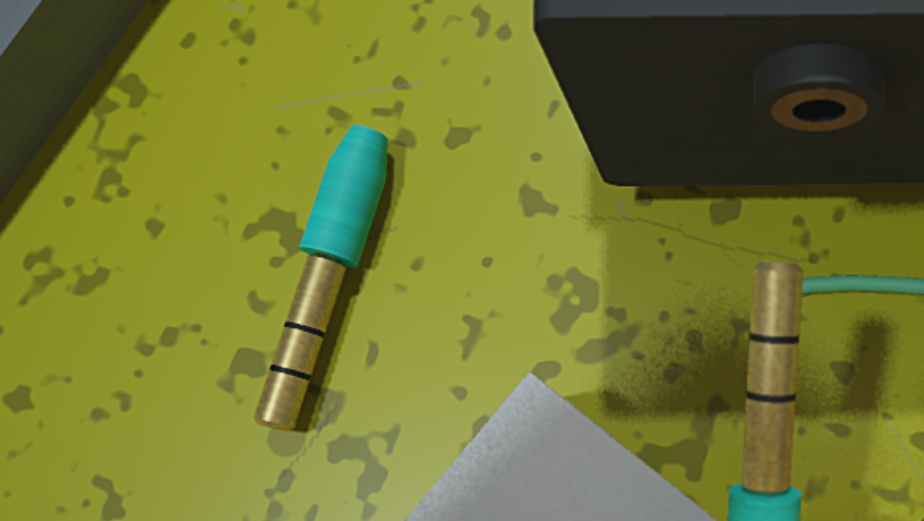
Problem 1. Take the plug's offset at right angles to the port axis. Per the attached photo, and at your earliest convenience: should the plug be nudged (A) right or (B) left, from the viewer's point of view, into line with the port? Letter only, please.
A
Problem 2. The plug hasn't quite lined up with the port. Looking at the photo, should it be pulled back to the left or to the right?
It should be pulled back to the right.
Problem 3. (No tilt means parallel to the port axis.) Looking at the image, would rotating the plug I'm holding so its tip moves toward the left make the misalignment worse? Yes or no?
No
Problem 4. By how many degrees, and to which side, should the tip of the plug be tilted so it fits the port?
5° to the left
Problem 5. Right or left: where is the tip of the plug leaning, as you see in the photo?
right
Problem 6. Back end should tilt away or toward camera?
toward
